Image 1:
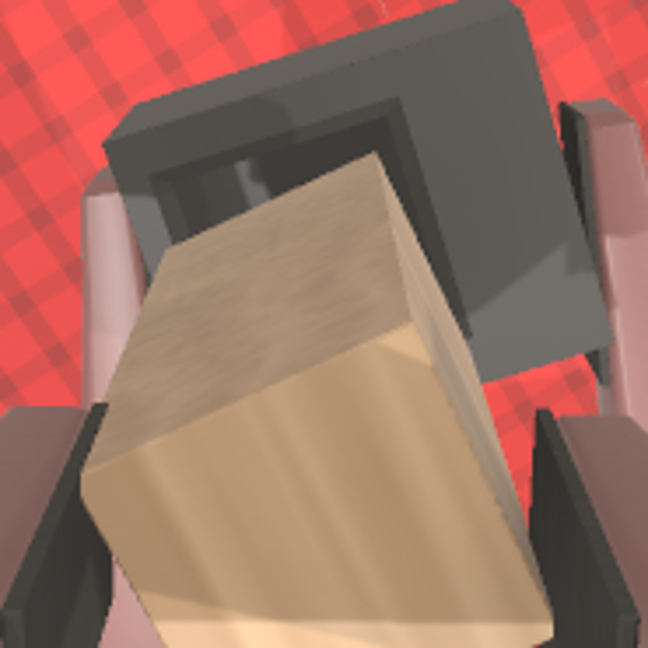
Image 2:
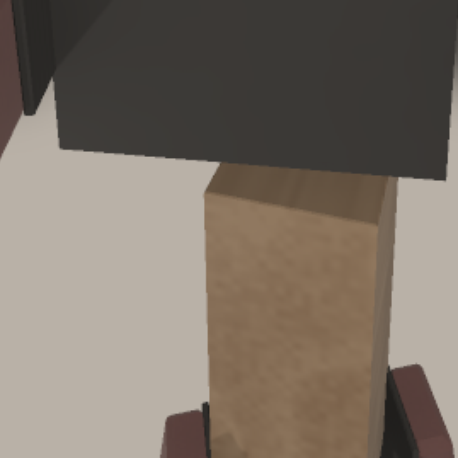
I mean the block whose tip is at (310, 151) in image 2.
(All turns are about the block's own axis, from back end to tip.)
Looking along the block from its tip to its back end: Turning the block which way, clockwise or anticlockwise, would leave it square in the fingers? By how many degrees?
26.7 degrees anticlockwise

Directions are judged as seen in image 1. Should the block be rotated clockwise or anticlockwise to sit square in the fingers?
clockwise

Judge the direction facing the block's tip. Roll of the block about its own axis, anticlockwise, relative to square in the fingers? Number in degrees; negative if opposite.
-26.7

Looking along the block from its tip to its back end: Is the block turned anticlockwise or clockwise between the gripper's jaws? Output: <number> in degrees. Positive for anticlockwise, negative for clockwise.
-26.7
